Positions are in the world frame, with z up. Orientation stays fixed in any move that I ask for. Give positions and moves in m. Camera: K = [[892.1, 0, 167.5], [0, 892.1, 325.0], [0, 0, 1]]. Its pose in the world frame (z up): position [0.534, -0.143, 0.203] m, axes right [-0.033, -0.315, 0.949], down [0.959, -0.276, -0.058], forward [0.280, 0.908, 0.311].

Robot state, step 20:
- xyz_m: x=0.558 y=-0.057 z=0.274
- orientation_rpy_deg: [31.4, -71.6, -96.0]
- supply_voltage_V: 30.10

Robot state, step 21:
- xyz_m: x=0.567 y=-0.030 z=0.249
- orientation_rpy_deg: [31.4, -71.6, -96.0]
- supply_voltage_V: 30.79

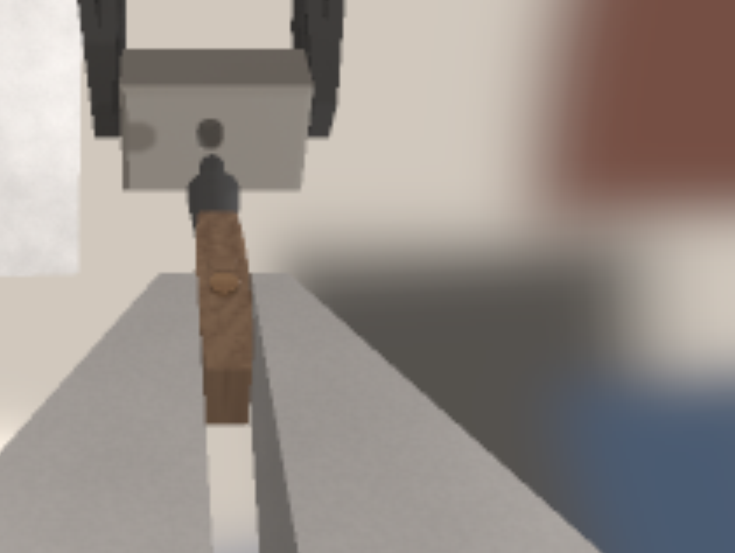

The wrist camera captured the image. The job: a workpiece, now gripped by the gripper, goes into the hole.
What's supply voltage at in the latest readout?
30.79 V
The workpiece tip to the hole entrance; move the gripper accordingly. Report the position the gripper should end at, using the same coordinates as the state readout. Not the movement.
x=0.562 y=-0.021 z=0.252
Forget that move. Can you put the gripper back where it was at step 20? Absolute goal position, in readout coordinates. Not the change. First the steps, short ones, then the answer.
Now at x=0.567 y=-0.030 z=0.249
Move by x=-0.009 y=-0.027 z=0.025
x: 0.567 - 0.009 = 0.558
y: -0.030 - 0.027 = -0.057
z: 0.249 + 0.025 = 0.274
Answer: x=0.558 y=-0.057 z=0.274
